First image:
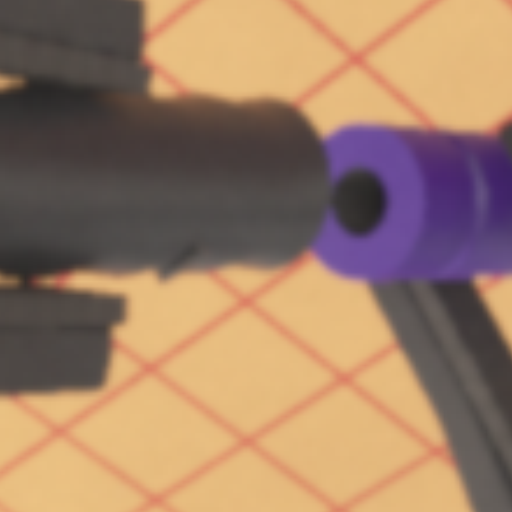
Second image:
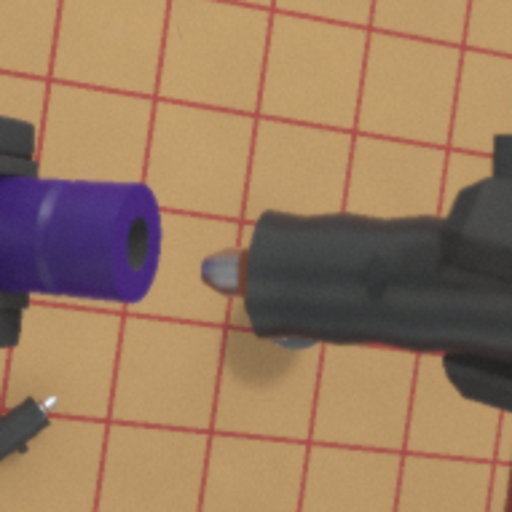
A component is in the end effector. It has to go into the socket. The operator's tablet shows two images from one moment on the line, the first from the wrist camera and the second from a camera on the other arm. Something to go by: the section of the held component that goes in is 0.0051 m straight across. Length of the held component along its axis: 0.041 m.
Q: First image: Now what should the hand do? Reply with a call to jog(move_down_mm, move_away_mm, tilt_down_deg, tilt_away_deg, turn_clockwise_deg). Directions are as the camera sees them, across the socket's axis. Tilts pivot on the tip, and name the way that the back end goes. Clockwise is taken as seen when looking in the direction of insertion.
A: jog(1.3, 1.9, -1, -1, 0)
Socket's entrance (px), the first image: (359, 201)
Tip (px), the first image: (318, 184)
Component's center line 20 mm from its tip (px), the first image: (136, 182)
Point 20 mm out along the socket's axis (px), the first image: (194, 197)
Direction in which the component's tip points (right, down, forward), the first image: [0.66, 0.02, 0.75]
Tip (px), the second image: (205, 270)
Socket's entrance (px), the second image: (138, 243)
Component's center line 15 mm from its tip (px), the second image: (351, 279)
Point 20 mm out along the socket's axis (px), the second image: (324, 257)
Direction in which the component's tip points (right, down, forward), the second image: [-0.89, -0.04, 0.45]
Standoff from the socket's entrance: 8 mm
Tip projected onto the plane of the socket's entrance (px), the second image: (136, 264)
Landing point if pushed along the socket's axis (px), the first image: (378, 186)
